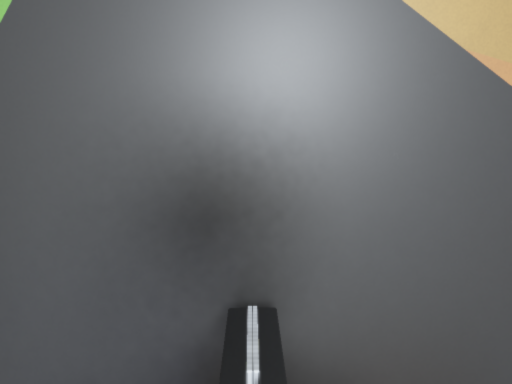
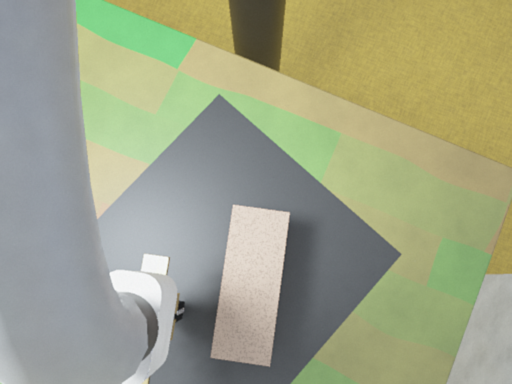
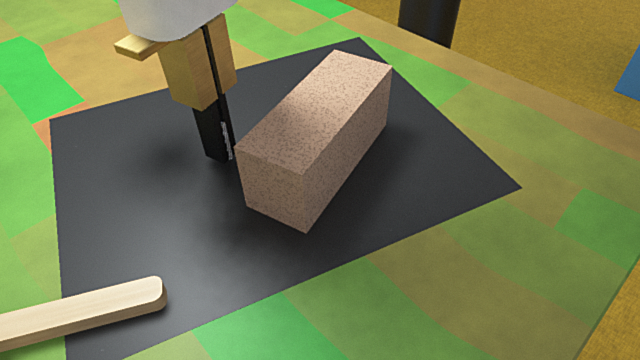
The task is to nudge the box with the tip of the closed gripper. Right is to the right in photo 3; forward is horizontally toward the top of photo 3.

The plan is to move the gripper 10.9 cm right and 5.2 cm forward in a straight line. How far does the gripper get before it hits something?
About 6.4 cm
